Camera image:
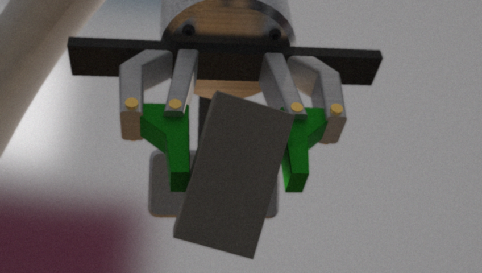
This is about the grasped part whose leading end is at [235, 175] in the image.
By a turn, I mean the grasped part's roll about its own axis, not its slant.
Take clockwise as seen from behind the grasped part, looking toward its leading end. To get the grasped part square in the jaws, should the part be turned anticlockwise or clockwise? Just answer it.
Clockwise
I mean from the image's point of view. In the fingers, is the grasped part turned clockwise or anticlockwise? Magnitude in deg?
Clockwise, 16°
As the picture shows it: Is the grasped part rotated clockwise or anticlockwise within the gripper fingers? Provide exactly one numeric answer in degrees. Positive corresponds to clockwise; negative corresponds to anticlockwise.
+16
